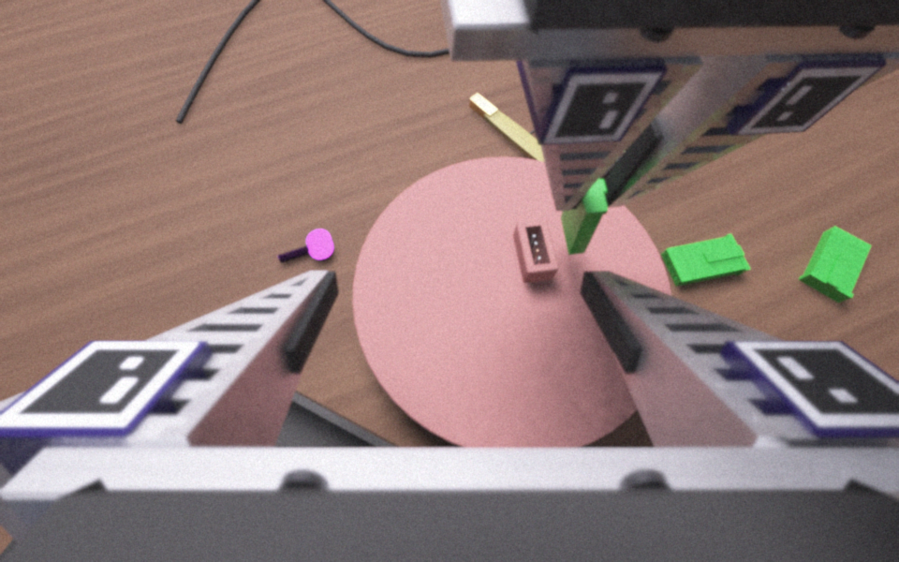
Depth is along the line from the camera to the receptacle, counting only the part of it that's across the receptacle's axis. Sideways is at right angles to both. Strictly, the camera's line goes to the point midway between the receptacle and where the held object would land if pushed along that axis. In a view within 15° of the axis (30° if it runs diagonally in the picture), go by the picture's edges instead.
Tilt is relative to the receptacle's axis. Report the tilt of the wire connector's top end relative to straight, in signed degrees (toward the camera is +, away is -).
+3.7°
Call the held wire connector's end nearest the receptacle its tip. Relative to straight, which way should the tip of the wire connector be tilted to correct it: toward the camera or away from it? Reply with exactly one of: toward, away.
toward
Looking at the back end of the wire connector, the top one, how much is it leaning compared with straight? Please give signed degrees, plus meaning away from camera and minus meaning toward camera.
-3.7°
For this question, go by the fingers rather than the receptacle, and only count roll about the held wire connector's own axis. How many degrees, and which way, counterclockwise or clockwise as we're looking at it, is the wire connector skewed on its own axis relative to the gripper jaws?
2.8 degrees clockwise
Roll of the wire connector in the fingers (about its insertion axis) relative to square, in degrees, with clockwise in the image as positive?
2.8°
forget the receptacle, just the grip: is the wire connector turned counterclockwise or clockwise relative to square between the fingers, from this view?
clockwise
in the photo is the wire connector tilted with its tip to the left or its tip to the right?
right
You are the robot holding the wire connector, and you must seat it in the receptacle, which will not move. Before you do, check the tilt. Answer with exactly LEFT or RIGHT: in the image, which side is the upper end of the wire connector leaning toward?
LEFT
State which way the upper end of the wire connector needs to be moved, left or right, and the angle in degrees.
Right, 5.1 degrees
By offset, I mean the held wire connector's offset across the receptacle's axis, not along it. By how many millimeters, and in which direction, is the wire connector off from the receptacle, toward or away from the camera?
7 mm away from the camera
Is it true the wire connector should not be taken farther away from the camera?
Yes
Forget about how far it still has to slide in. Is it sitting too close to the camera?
No
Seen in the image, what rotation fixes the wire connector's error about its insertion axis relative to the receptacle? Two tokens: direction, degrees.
anticlockwise 2.8
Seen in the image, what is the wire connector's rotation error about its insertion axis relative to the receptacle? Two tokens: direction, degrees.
clockwise 2.8
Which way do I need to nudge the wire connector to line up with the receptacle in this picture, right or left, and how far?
Left, 9 mm
